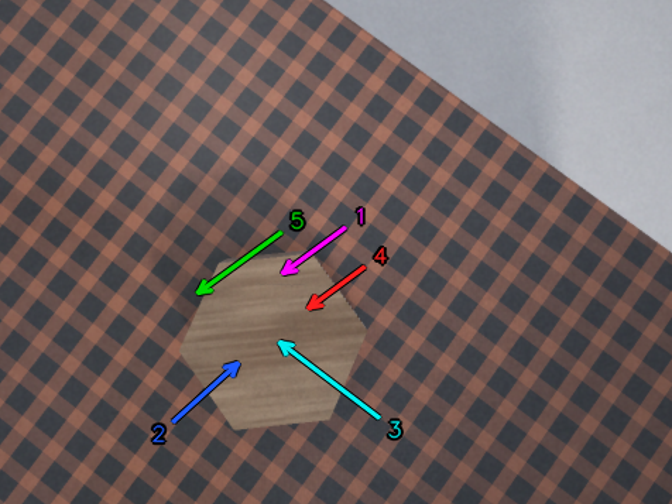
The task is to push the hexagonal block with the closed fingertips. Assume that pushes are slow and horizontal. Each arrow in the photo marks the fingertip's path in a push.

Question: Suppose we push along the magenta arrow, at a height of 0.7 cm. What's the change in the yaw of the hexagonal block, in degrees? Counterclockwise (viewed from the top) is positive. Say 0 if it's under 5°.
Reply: 16
